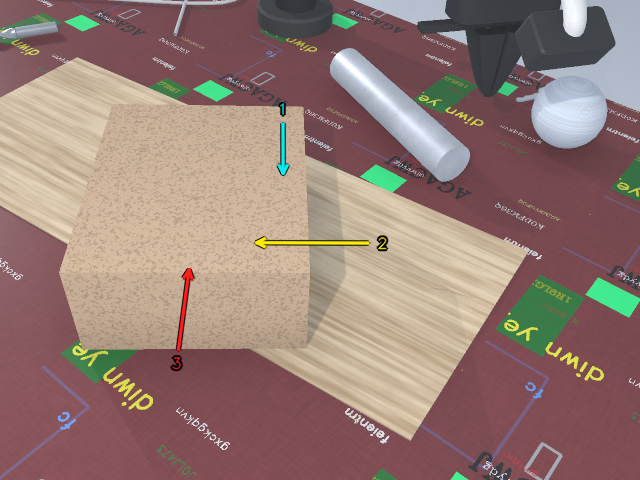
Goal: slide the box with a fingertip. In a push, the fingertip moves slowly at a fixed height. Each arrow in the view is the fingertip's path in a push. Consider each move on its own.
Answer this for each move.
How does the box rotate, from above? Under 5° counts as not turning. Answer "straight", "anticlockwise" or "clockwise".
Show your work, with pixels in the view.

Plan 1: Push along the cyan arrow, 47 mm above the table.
Center of mass: [202, 217]
Path: [283, 123] to [283, 173]
Looking along the push, its line passes 60 mm left of the center of mass.
Pushing on the left turns it clockwise.
Answer: clockwise

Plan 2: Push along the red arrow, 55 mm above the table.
Center of mass: [202, 217]
Path: [178, 349] to [189, 269]
Looking along the push, its line passes 2 mm left of the center of mass.
That leaves almost no lever to turn it.
Answer: straight
